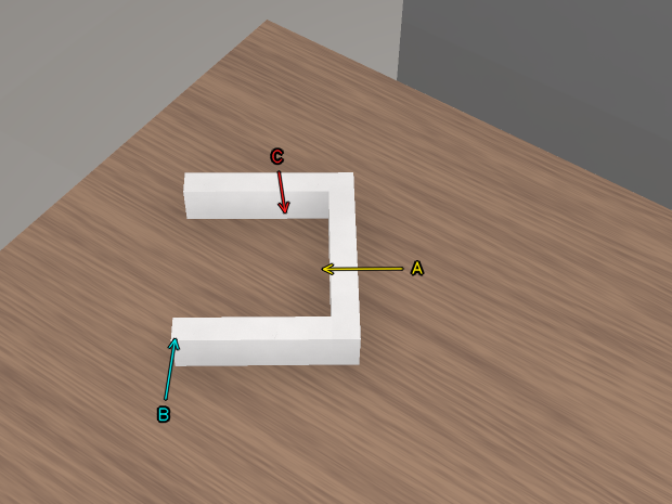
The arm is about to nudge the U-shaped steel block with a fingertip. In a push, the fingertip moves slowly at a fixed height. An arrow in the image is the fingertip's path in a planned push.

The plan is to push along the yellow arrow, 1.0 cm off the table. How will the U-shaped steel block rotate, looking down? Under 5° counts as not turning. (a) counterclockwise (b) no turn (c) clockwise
b
